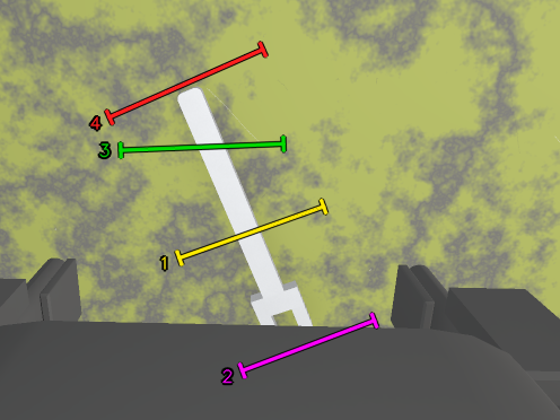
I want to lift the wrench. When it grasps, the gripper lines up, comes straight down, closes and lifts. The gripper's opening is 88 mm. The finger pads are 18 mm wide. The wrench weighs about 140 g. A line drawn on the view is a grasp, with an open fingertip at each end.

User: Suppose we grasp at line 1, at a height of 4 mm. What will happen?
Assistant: It's held firmly, and lifts cleanly.
